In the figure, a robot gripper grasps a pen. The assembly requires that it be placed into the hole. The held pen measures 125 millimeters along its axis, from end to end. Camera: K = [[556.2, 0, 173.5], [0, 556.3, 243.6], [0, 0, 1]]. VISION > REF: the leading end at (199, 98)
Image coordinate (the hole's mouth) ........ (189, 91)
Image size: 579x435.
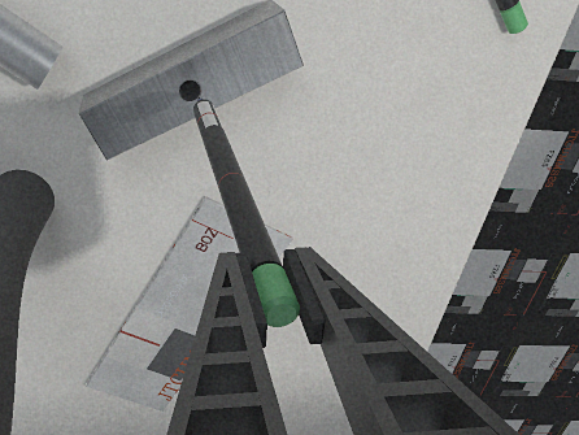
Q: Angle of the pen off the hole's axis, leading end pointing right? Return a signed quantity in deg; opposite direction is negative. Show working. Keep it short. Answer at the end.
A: Leading end at (199, 98)
50 mm back along its center line: (219, 152)
If it were straight, that would be at (216, 151)
The difference has a component of 3.4 px right
At about 3.4 px/mm, that's 3.4 / 3.4 = 1.0 mm
Its back end leans asin(1.0 / 50) = 1° that way, so its leading end points left
So: -1
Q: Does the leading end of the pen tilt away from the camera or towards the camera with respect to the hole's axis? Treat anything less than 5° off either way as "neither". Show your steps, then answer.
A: If it were straight, the pen would be seen about 19° from end-on
It's seen about 20° from end-on
Its back end leans 20 - 19 = 1° away from the camera, so its leading end points towards the camera
So: neither
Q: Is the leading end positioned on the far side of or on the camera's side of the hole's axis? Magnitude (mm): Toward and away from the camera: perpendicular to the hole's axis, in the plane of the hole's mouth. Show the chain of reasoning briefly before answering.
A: Leading end at (199, 98), hole at (189, 91)
Gap along the axis ≈ 12.8 mm
Pushed straight in, it lands at (196, 88)
Its miss has a component of 1.1 px towards the camera
Scale that way ≈ 2.51 px/mm
Offset = 1.1 / 2.51 = 0.4 mm
So: Camera's side, 0.4 mm
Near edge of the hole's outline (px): (186, 81)
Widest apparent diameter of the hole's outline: 21 px
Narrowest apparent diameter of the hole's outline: 21 px
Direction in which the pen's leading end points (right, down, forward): [-0.08, -0.54, 0.84]
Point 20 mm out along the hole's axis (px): (194, 108)
